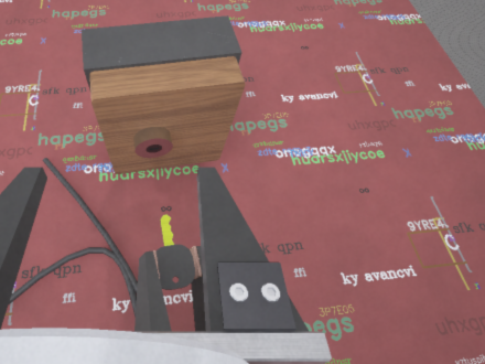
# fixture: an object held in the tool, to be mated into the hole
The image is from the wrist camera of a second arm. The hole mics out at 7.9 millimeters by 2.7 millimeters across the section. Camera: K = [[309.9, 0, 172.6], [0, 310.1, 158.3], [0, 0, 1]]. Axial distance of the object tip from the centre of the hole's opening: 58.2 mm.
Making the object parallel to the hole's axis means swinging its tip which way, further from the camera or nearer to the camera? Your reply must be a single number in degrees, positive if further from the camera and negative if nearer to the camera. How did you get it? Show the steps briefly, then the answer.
If it were straight, the object would be seen about 73° from end-on
It's seen about 73° from end-on
Its tail end leans 73 - 73 = 0°
So: 0
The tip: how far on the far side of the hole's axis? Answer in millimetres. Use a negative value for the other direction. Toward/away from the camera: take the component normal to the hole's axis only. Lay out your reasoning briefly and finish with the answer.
Tip at (165, 215), hole at (154, 148)
Gap along the axis ≈ 58.2 mm
Pushed straight in, it lands at (153, 146)
Its miss has a component of 2.4 px nearer to the camera
Scale that way ≈ 0.61 px/mm
Offset = 2.4 / 0.61 = 3.9 mm
So: -3.9
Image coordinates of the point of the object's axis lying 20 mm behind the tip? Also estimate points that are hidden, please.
(169, 243)
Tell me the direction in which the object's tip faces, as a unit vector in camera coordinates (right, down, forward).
[-0.17, -0.88, 0.45]
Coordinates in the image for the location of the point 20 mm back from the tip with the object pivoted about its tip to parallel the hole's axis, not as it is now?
(169, 243)
